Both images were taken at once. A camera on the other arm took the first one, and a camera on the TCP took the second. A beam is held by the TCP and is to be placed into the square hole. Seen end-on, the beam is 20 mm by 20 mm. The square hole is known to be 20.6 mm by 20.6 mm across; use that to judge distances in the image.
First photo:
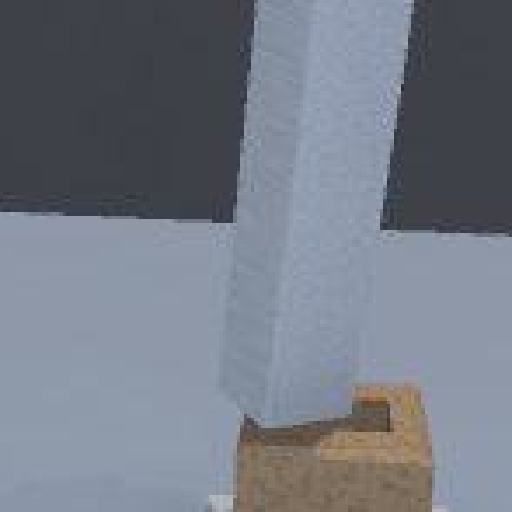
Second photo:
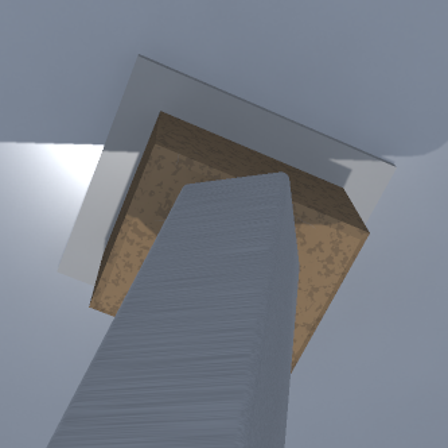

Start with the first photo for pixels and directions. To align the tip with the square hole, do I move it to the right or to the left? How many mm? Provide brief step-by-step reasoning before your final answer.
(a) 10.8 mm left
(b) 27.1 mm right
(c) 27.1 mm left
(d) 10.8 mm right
Tip at [283, 400], square hole at [338, 413]
Gap along the axis ≈ 2.5 mm
Pushed straight in, it lands at [283, 412]
Its miss has a component of 55.0 px to the left
Scale that way ≈ 5.1 px/mm
Offset = 55.0 / 5.1 = 10.8 mm
Final answer: d

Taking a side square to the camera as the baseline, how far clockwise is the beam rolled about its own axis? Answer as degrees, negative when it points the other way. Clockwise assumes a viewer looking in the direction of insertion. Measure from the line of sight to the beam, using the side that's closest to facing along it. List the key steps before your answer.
Across its tip, its midline runs from [238, 406] to [327, 393]
Square to the camera, that would run from [232, 393] to [334, 406]
So it's rolled about 33° anticlockwise
Final answer: -33

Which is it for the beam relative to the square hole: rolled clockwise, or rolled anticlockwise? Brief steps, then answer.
Across its tip, its midline runs from [238, 406] to [327, 393]
Matched to the square hole, that would run from [232, 393] to [334, 406]
So it's rolled about 33° anticlockwise
Final answer: anticlockwise

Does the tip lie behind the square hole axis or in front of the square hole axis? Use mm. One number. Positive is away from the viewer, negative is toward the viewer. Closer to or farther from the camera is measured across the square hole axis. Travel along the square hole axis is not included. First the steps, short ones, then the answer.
The first photo: tip at [283, 400], square hole at [338, 413]
The second photo: tip at [241, 229], square hole at [224, 275]
Let g be the gap along the axis, d the offset away from the first photo's camera, and s the offset to the right in the first photo
s ≈ -10.8 mm
In the first photo it looks 1.9 mm out along the axis: 0.95 g + 0.31 d + 0.01 s = 1.9
In the second photo it looks 4.0 mm across the axis (right is positive): 0.87 d - 0.49 s = 4.0
Solving: g = 2.6 mm, d = -1.5 mm
Final answer: -1.5

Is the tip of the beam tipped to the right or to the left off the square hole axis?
left

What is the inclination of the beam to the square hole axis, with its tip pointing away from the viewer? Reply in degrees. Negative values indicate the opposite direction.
8

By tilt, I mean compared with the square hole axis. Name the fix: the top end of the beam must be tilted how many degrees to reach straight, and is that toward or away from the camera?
8 degrees away from the camera
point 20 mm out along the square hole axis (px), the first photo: [344, 314]
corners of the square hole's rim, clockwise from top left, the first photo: [287, 394], [388, 399], [392, 433], [284, 427]
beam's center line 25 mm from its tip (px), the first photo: [299, 280]
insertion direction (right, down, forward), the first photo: [-0.05, 0.95, 0.32]
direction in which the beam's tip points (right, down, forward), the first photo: [-0.13, 0.89, 0.44]
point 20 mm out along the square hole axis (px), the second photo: [228, 320]
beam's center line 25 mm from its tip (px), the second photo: [226, 284]
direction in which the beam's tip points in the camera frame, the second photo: [0.19, -0.46, 0.87]
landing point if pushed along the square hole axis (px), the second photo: [240, 225]
